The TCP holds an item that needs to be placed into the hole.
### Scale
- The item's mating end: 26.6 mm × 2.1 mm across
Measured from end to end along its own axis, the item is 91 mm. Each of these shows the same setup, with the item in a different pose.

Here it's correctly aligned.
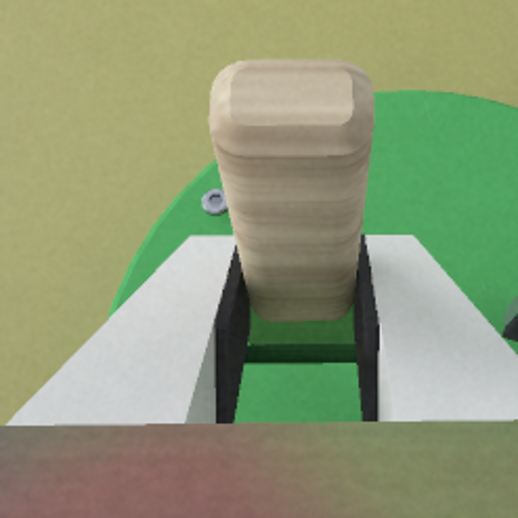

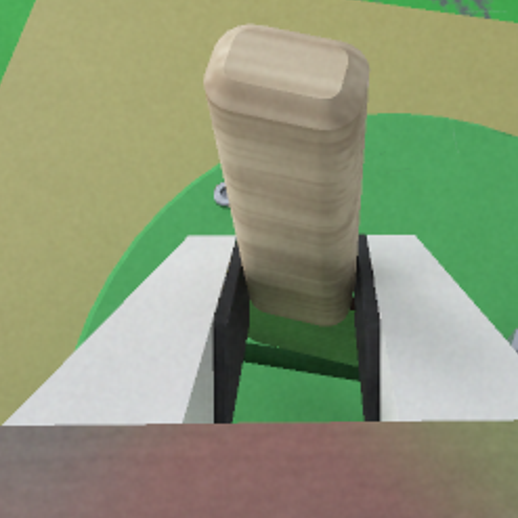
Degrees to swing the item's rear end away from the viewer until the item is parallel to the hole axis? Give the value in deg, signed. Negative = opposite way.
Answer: 0
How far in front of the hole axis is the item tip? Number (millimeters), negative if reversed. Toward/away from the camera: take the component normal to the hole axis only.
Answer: 0.5
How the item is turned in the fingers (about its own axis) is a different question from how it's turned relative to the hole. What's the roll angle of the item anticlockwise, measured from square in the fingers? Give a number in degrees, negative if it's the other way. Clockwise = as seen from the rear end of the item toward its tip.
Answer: -14

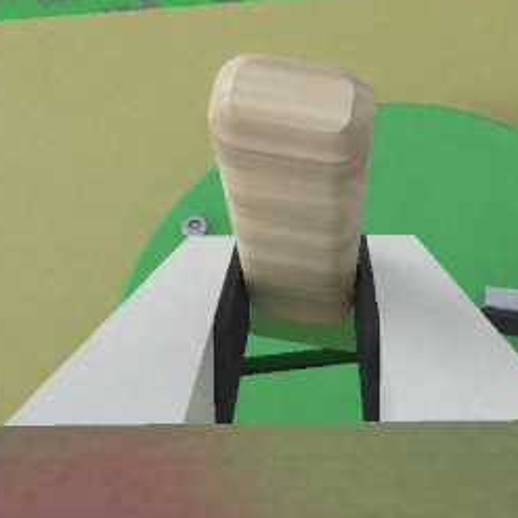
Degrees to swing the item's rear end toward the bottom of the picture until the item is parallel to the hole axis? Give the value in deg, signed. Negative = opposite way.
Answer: 2
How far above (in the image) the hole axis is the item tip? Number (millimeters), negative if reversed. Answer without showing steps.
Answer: -1.2
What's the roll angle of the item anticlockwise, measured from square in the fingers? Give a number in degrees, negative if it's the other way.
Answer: -10
